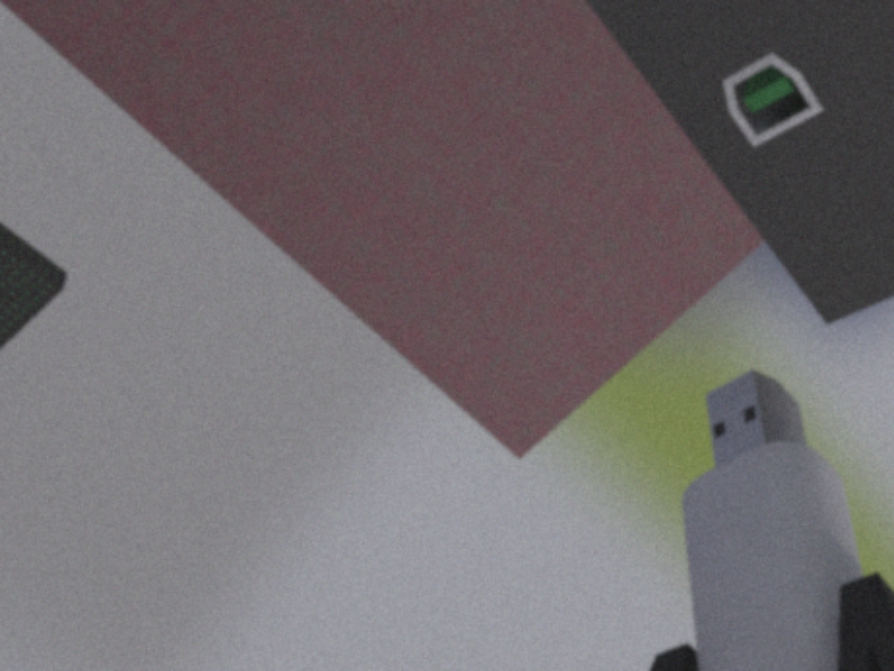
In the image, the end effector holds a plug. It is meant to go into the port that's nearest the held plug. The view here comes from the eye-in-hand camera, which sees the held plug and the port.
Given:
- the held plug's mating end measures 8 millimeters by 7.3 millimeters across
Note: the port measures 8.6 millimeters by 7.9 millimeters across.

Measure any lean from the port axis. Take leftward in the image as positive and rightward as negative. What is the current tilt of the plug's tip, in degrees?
11°

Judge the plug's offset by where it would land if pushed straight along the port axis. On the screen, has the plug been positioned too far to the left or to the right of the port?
It has been positioned too far to the right.
